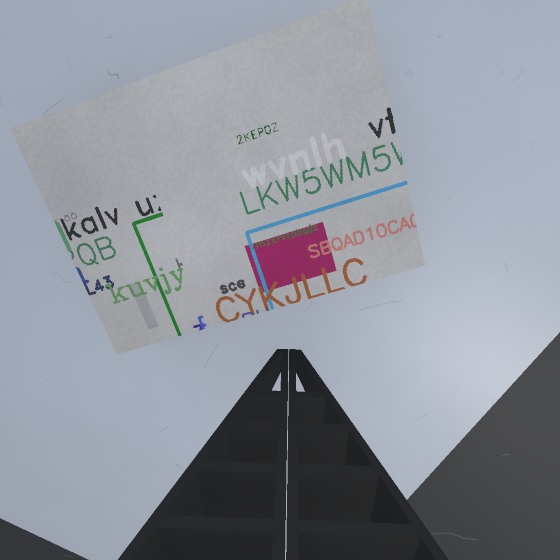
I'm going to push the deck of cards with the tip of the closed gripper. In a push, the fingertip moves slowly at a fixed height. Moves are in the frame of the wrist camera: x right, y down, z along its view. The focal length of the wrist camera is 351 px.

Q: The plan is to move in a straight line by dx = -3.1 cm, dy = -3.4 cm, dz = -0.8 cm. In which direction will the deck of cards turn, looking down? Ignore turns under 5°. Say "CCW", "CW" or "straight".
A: CW

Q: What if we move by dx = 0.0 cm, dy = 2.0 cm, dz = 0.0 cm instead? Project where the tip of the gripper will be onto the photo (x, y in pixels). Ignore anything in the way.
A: (288, 425)
